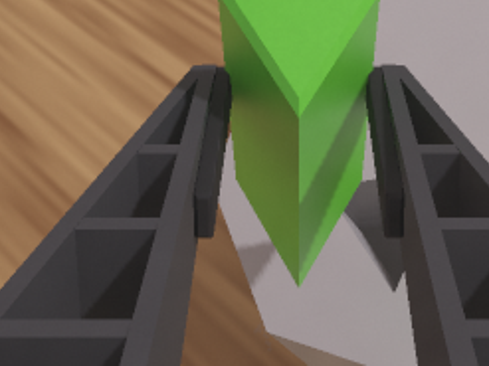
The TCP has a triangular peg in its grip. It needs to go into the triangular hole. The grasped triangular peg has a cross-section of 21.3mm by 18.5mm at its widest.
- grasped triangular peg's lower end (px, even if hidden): [298, 216]
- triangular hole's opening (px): [389, 213]
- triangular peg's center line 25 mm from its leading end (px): [298, 144]
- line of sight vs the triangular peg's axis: 24°
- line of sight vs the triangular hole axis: 28°
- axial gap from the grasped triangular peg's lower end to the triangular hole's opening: 19.3 mm
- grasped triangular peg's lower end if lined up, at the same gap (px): [355, 169]
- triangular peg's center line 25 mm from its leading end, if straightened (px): [239, 152]
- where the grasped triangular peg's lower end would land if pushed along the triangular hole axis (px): [337, 258]
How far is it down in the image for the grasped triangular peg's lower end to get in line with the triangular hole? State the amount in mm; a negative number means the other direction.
-6.7
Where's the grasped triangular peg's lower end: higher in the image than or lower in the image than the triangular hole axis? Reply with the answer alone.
lower
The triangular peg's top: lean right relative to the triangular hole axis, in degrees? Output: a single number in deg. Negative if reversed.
21
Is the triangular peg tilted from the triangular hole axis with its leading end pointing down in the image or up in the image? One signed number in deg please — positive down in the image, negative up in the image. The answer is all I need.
1
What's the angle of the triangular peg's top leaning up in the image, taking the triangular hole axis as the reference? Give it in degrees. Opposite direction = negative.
1
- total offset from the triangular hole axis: 12.2 mm
